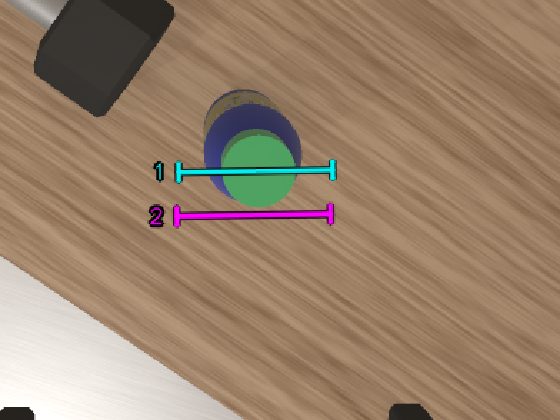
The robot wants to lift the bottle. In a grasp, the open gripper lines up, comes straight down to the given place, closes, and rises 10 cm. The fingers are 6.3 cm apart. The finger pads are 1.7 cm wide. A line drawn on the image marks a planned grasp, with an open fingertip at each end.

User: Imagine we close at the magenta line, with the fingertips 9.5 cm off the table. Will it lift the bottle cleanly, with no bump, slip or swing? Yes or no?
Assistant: No
